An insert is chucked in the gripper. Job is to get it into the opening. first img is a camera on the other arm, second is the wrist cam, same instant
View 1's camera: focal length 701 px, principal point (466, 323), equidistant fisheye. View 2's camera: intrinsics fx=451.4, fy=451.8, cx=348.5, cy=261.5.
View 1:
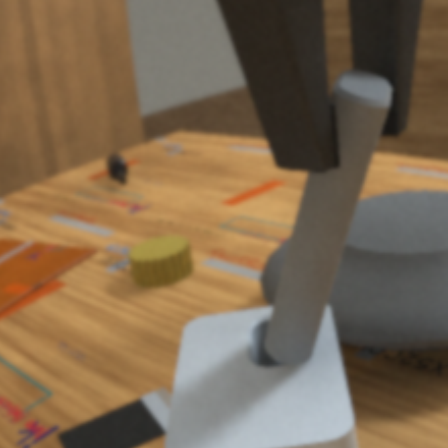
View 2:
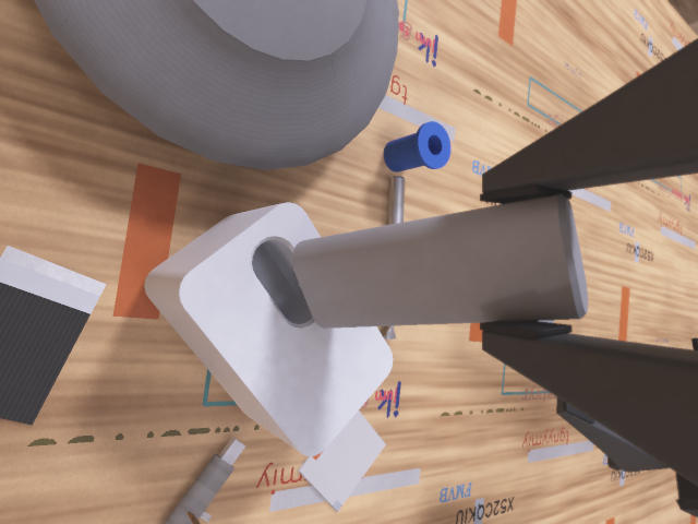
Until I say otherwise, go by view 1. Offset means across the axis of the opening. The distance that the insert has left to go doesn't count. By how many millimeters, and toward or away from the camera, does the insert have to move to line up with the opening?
4.9 mm away from the camera.

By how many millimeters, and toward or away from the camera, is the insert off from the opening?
4.9 mm toward the camera.

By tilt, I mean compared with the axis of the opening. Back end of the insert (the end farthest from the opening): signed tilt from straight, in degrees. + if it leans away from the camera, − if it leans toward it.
-7.9°

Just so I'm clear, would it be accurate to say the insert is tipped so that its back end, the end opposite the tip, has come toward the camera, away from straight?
Yes

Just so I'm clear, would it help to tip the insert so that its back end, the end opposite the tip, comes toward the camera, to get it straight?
No

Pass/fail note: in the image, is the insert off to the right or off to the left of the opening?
Off to the right

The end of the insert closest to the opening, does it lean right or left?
It leans left.

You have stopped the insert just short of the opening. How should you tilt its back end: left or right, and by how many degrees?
Left, 19.4°

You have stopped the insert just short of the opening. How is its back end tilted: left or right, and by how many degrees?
Right, 19.4°

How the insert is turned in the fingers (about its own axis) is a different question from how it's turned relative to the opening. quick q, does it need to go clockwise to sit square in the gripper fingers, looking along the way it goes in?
yes

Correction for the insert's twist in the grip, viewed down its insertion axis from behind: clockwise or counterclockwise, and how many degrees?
Clockwise 25.3°

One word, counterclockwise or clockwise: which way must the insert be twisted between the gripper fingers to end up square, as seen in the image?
clockwise

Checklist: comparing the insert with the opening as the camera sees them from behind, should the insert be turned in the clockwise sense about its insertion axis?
No
